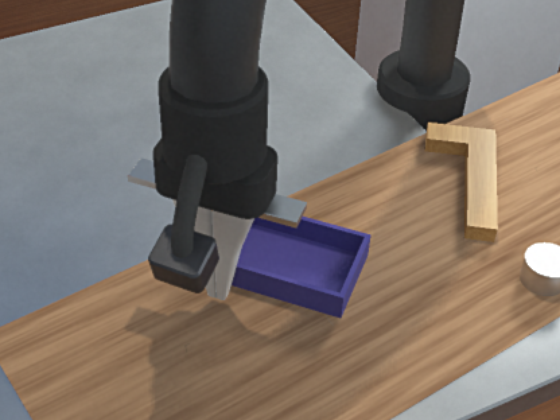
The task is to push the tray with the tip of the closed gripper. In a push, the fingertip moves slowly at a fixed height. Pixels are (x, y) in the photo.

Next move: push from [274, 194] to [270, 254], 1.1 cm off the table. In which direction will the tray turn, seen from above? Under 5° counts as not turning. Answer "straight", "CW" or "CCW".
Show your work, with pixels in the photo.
In the photo, it goes mostly down.
The center of mass is at [282, 258].
The push's line passes left of the center of mass.
Pushing down, left of the center of mass, turns it counterclockwise.
Answer: CCW
